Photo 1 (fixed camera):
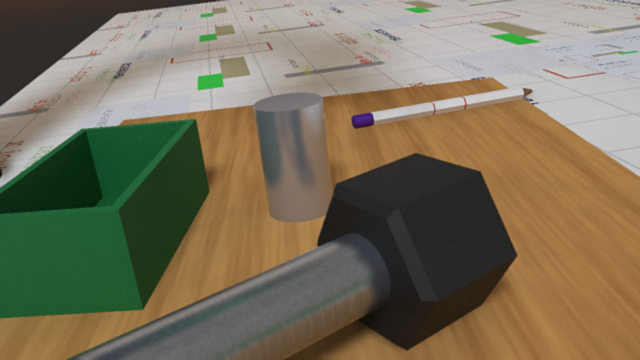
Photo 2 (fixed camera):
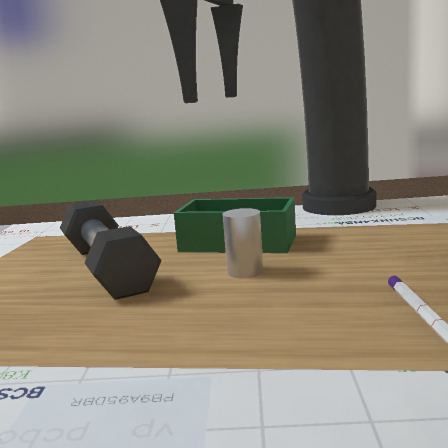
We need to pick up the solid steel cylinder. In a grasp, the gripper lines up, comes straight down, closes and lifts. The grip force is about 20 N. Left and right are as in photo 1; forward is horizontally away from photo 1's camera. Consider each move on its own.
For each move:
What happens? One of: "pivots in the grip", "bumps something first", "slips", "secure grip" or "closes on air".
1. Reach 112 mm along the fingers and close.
slips
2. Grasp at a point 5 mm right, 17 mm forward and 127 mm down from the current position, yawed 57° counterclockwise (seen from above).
secure grip
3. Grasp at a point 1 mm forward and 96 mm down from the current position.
slips
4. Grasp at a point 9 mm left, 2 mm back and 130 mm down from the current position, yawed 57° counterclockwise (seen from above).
secure grip
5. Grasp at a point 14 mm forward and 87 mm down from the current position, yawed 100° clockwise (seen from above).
closes on air
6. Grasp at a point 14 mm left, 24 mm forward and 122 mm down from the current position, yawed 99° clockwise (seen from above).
slips
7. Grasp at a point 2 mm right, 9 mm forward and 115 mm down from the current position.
secure grip
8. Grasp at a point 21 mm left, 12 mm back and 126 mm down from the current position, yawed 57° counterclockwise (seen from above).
bumps something first
